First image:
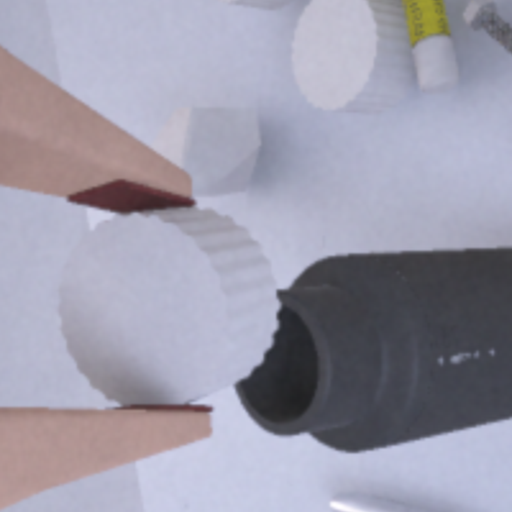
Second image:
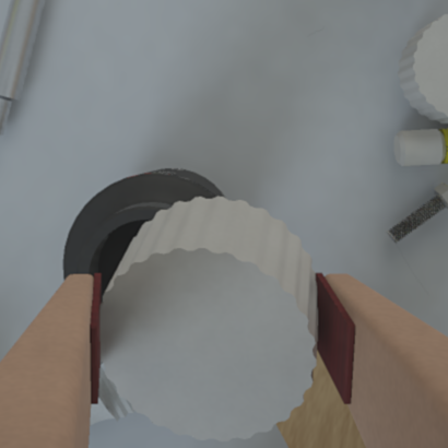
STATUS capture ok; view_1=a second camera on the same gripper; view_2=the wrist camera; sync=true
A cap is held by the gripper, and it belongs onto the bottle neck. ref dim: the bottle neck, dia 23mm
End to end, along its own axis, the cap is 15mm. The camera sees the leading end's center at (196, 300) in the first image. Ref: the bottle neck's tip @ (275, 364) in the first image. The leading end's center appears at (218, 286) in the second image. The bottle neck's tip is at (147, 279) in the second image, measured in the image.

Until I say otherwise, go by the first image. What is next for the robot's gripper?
Swing the cap's tail end 6° up in the image and 21° away from the camera, pivoting on its leading end. Shift the cap 1.08 cm down in the image and 0.22 cm toward the camera. Then push it straight on.
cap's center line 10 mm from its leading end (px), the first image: (161, 309)
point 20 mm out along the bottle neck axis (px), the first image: (173, 377)
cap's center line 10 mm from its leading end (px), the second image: (208, 324)
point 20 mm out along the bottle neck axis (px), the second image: (135, 302)
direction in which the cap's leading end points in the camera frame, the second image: [0.25, -0.31, 0.92]
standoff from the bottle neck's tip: 1.26 cm
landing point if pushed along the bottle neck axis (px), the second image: (217, 273)
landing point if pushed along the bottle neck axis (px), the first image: (259, 295)

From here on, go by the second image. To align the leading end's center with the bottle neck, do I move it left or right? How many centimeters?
1.10 cm left

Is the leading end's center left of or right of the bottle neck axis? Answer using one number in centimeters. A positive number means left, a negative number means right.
-1.10

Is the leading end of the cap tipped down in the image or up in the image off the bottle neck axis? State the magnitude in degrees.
20° up

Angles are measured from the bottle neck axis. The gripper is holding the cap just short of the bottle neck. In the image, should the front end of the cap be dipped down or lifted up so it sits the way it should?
down
